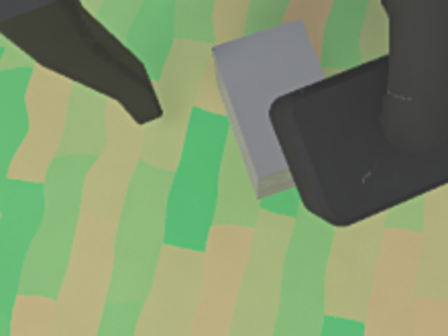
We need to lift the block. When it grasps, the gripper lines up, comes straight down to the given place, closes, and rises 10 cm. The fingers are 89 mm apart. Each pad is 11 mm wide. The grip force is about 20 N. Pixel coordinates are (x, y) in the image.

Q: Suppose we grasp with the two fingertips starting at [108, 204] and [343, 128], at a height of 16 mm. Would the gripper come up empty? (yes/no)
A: no
